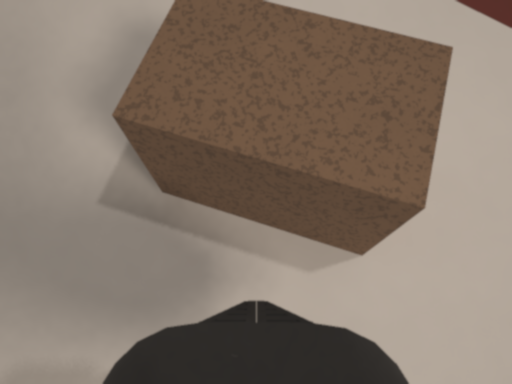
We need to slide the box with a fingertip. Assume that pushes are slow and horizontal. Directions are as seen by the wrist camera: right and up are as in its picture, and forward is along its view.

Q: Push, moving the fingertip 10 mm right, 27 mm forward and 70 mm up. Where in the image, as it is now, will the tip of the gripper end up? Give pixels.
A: (278, 139)

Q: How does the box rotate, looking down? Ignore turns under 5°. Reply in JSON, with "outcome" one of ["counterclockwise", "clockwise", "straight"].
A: {"outcome": "straight"}
